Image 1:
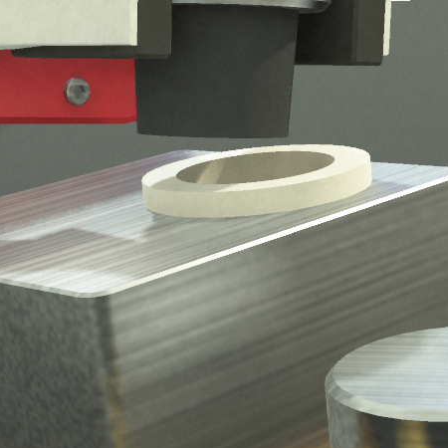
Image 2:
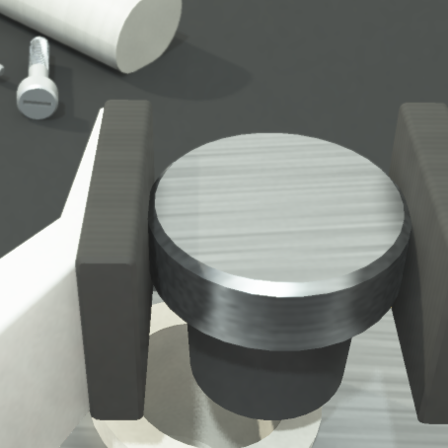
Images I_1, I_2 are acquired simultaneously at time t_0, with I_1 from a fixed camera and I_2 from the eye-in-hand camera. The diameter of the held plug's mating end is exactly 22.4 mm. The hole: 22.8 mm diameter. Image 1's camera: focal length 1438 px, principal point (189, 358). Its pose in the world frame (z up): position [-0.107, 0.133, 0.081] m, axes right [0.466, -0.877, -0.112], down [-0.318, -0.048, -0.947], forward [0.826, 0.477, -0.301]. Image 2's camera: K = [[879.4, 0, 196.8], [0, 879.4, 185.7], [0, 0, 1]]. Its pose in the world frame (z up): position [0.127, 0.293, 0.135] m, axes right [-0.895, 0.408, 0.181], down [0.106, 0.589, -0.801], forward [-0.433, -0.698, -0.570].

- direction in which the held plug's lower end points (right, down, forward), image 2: [0.00, 0.81, 0.59]
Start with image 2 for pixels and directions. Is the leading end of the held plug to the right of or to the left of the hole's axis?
right
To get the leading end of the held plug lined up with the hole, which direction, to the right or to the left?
left
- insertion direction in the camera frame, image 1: [0.11, 0.95, 0.30]
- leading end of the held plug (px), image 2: (266, 358)
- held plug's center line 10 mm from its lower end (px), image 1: (214, 61)
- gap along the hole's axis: 6 mm
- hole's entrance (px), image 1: (255, 166)
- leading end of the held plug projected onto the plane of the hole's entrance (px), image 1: (216, 176)
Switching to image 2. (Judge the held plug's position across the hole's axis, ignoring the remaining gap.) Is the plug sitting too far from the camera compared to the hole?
Yes
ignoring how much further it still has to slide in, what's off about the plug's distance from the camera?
it's too far
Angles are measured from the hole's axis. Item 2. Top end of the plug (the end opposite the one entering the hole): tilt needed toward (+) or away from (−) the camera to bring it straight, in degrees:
-3.1°
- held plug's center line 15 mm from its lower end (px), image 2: (272, 276)
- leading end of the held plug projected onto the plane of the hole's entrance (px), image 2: (257, 388)
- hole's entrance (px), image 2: (207, 382)
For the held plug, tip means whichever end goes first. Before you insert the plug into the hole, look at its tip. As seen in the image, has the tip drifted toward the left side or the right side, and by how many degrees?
The right side, 9.7 degrees
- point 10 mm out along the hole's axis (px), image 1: (248, 96)
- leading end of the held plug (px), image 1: (212, 134)
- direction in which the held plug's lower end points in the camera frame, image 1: [-0.02, 0.98, 0.19]
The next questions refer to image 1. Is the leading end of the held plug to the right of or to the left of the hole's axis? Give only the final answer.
left
